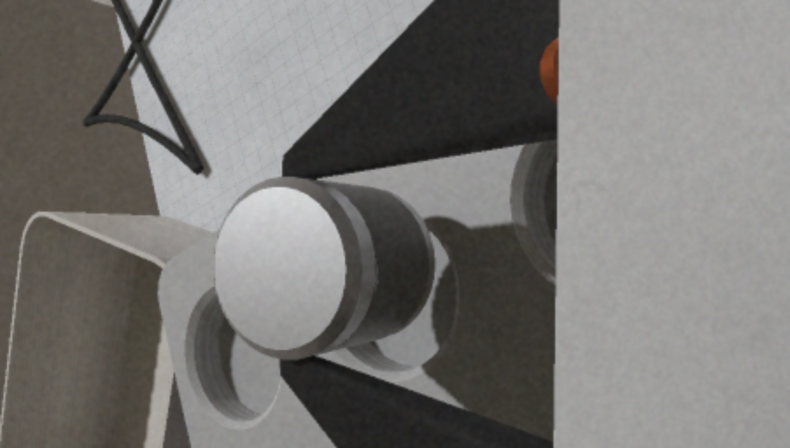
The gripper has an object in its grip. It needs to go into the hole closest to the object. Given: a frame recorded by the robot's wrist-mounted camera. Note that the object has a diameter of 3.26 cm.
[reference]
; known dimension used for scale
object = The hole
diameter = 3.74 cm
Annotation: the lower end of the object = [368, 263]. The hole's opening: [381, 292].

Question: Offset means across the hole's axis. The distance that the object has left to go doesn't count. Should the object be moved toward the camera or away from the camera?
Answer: away from the camera
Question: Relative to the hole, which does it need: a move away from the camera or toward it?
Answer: away
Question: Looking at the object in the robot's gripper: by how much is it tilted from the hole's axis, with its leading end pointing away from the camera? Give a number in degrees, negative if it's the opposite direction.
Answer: 8
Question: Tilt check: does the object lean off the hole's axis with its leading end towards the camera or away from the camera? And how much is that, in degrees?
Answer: away, 8°
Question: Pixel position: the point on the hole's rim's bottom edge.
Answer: [386, 373]
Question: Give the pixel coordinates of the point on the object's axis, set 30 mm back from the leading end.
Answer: [288, 267]
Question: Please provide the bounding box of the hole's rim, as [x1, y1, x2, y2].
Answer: [321, 212, 451, 372]
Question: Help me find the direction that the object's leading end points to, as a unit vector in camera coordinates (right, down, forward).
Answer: [0.55, 0.00, 0.83]
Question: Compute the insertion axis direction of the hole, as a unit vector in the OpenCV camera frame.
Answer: [0.67, 0.01, 0.74]
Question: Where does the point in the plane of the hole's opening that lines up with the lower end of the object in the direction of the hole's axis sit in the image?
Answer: [399, 262]
